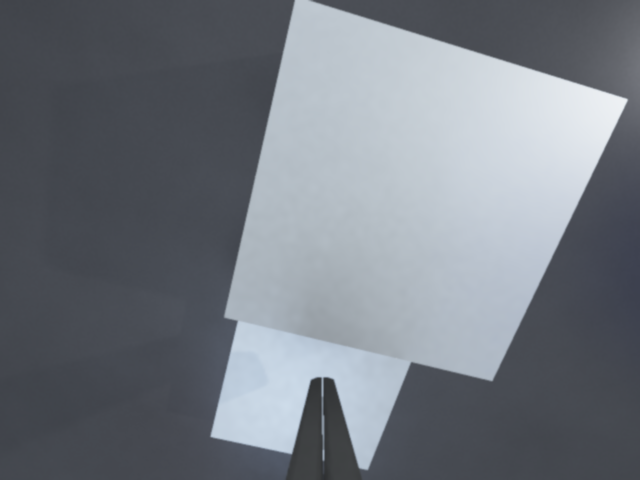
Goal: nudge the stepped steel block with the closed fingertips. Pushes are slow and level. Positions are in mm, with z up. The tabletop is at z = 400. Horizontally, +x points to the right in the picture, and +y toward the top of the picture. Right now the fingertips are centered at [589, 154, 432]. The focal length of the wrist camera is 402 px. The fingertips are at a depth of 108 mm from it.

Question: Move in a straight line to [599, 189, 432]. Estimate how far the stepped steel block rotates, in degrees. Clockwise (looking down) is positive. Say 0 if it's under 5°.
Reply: 0
